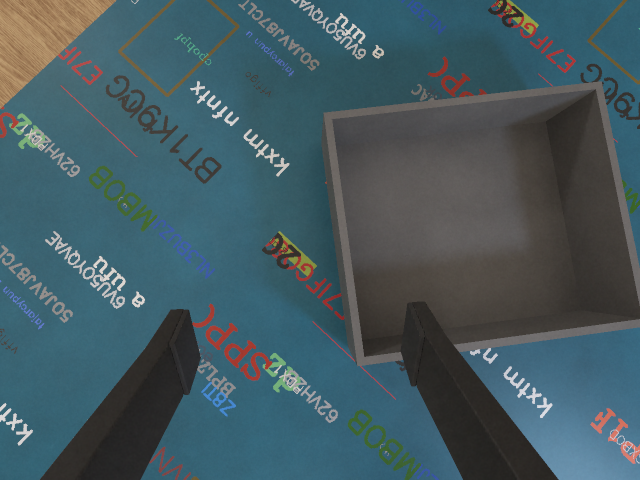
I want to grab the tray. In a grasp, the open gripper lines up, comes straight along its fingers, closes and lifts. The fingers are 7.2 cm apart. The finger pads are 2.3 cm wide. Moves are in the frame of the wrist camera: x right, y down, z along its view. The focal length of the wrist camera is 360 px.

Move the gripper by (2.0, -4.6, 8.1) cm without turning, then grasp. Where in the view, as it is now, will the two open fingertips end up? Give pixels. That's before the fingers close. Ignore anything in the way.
(279, 215) and (405, 212)

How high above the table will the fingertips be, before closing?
2.2 cm

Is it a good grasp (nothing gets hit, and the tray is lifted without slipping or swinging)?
Yes
